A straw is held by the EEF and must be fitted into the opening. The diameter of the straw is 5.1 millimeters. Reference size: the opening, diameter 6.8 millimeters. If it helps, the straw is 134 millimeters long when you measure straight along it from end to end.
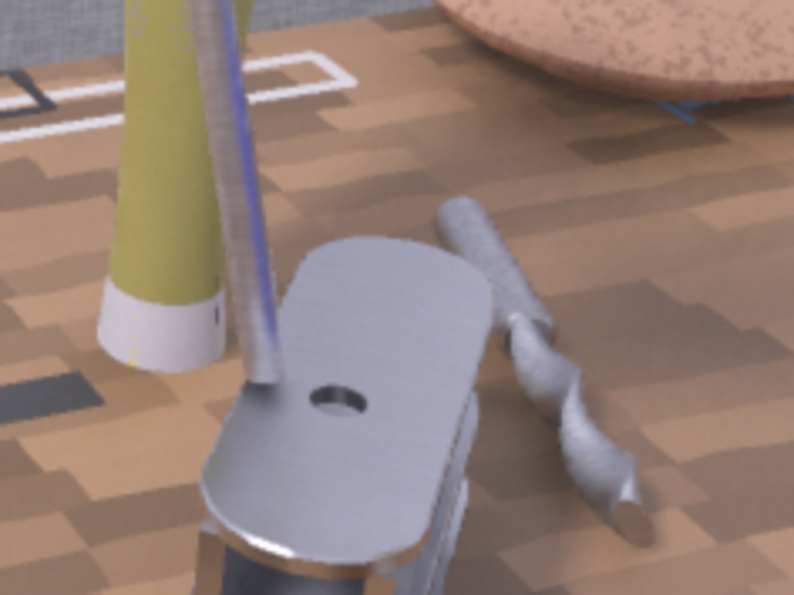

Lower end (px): [265, 373]
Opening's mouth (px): [338, 401]
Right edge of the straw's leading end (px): [287, 372]
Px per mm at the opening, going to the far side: 4.5
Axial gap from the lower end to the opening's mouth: 1.3 mm
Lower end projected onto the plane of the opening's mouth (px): [264, 382]
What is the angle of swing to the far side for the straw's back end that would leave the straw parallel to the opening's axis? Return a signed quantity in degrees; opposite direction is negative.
-2
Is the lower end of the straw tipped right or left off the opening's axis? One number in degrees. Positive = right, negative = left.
12
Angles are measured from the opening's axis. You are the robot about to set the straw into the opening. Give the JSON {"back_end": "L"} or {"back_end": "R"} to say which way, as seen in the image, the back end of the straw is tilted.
{"back_end": "L"}
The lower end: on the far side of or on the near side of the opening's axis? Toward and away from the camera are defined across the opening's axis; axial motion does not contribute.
Far side
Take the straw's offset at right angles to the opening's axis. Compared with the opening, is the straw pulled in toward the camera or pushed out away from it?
Pushed out
